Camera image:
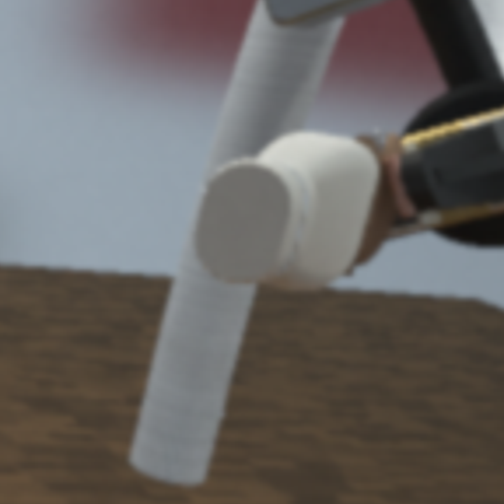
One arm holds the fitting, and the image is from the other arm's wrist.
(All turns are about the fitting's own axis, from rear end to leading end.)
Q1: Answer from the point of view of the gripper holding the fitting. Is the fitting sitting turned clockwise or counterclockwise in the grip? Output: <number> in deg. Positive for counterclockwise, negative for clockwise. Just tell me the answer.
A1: 29

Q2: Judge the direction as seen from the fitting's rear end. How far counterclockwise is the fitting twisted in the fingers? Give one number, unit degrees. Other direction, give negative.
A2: 29

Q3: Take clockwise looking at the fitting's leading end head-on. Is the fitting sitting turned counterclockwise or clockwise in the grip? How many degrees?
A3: Clockwise, 29 degrees

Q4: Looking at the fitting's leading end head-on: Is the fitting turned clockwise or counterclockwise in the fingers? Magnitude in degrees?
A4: Clockwise, 29 degrees
